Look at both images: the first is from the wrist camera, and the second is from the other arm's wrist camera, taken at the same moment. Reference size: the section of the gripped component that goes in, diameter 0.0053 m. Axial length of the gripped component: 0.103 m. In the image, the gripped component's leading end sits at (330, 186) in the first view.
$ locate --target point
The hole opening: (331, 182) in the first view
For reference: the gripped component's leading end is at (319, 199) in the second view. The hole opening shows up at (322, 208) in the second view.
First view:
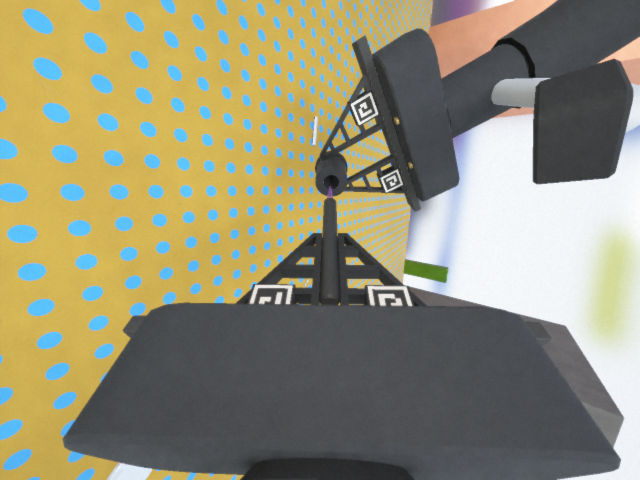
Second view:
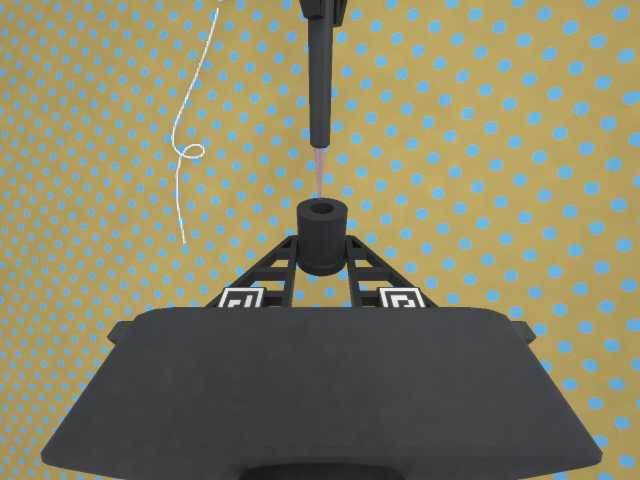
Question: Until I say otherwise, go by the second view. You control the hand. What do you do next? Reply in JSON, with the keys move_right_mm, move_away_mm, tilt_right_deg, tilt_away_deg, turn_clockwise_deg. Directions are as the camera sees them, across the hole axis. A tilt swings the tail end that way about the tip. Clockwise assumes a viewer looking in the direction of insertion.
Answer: {"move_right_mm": 1.2, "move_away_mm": -1.7, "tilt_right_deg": 0, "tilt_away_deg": 0, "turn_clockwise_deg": 0}
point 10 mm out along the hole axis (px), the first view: (331, 188)
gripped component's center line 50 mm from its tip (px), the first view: (330, 224)
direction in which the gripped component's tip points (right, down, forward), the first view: [0.03, -0.60, 0.80]
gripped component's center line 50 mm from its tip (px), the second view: (320, 69)
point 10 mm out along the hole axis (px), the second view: (322, 188)
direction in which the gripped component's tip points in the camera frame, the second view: [-0.01, 0.84, 0.54]
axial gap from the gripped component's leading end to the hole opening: 4 mm
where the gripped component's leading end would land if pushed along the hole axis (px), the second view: (319, 206)
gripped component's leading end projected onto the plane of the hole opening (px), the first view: (330, 184)
